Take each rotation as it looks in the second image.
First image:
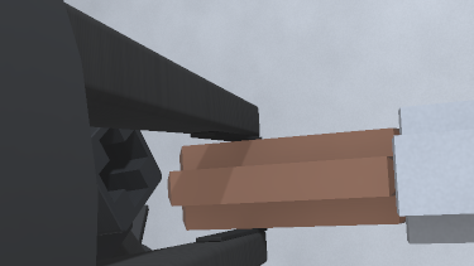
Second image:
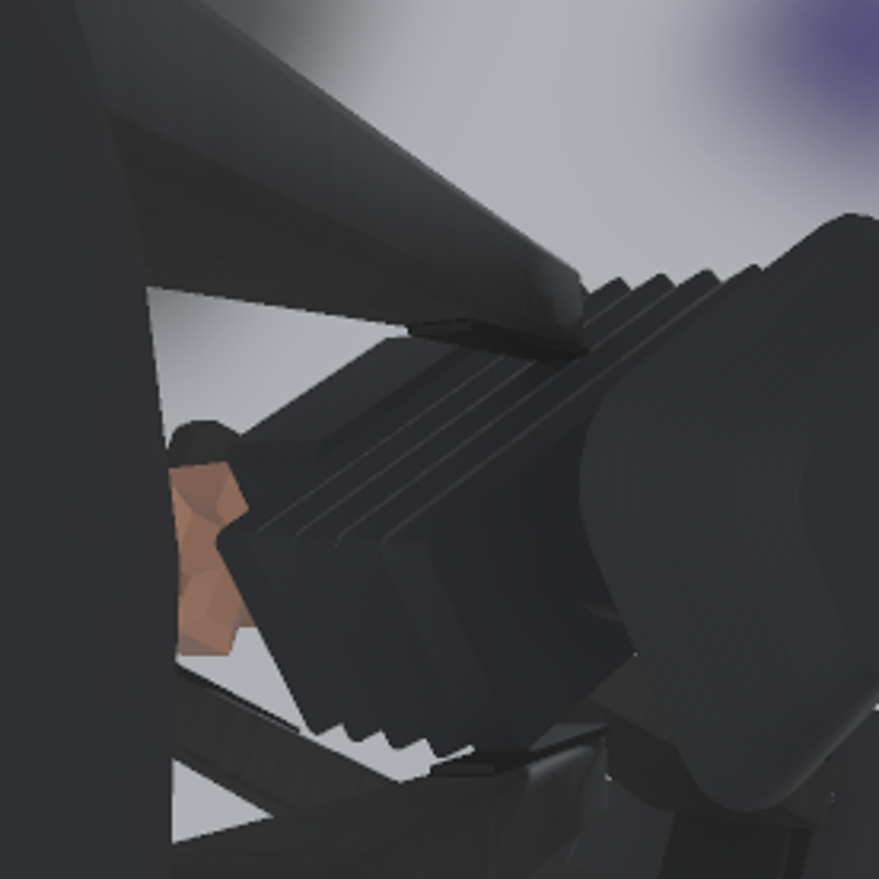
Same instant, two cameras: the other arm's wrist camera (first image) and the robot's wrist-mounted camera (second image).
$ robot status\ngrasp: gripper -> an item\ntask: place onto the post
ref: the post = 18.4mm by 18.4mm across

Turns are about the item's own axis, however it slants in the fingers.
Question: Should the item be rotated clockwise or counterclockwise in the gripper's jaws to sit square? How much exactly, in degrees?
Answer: 29 degrees clockwise
